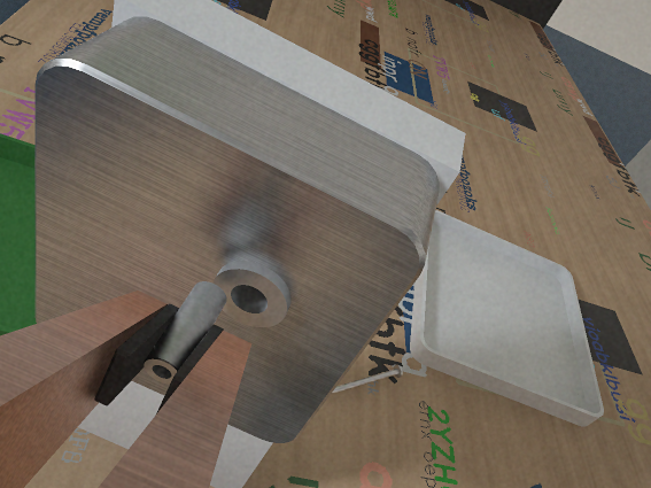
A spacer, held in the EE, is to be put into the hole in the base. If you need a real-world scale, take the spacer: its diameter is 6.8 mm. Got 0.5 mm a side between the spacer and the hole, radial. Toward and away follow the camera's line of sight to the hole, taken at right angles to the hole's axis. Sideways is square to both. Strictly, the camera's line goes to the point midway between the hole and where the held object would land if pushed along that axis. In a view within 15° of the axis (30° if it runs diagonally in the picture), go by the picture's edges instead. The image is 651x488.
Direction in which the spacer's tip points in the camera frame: [0.23, -0.62, 0.75]
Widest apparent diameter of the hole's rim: 39 px
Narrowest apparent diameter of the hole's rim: 25 px

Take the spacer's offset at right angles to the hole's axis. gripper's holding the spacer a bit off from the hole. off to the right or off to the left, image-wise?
to the left

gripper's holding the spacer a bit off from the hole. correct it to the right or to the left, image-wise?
to the right
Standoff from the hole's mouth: 3.5 mm

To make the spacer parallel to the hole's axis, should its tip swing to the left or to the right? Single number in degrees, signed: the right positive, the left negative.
0
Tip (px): x=210, y=294
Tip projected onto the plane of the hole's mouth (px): x=217, y=282
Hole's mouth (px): x=249, y=299
